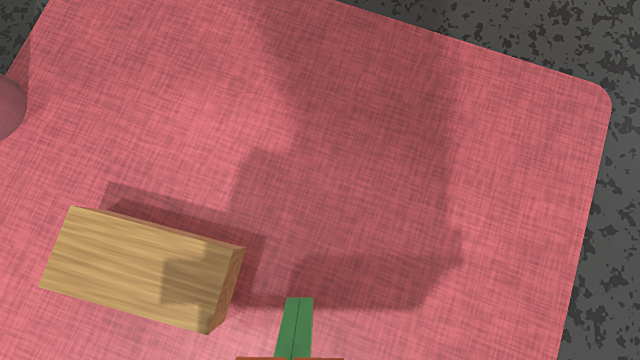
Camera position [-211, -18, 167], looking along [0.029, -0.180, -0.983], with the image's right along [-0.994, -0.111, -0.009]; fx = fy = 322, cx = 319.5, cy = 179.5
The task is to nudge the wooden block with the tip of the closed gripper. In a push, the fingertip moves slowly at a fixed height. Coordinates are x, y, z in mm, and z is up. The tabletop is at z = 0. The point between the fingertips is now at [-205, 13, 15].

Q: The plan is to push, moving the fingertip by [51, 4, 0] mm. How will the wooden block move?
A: It slides, and turns clockwise by about 10° (seen from above).
